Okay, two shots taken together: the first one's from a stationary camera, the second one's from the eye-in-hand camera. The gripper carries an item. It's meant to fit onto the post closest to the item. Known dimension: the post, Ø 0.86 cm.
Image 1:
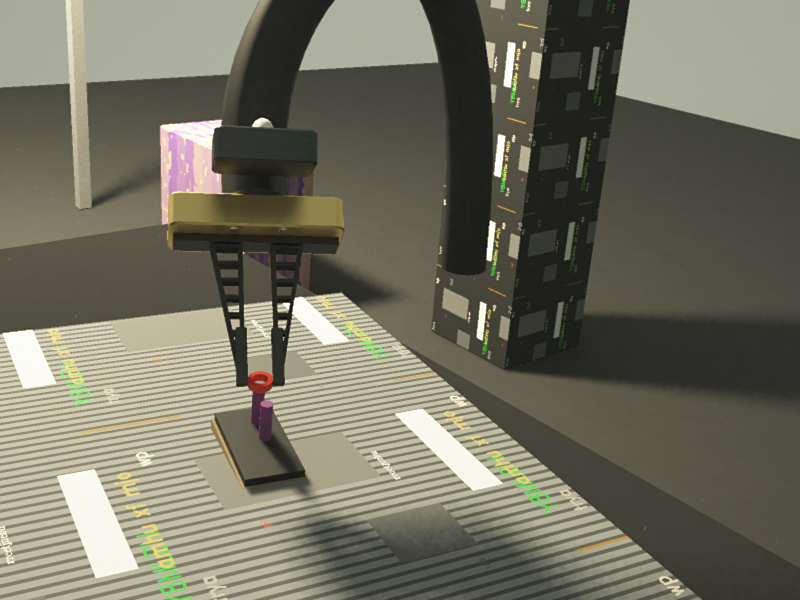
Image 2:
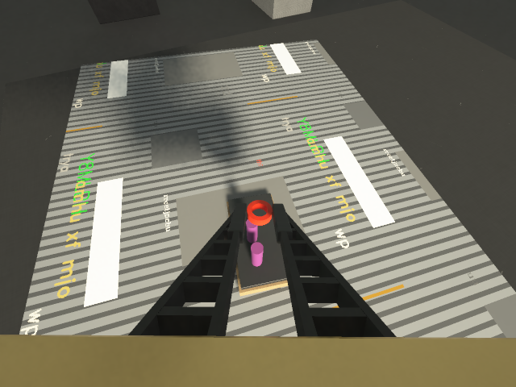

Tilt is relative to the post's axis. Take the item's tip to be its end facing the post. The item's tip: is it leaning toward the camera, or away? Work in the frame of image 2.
toward

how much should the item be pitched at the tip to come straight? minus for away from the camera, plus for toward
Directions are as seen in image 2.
-6°

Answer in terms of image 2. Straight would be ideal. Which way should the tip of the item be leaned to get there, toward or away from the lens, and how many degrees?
Away from the lens, 6°

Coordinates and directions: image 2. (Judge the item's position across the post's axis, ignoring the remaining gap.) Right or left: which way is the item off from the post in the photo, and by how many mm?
Right, 5.2 mm

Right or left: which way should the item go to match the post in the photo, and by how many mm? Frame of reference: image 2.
Left, 5.2 mm

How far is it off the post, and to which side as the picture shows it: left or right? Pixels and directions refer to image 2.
5.2 mm to the right
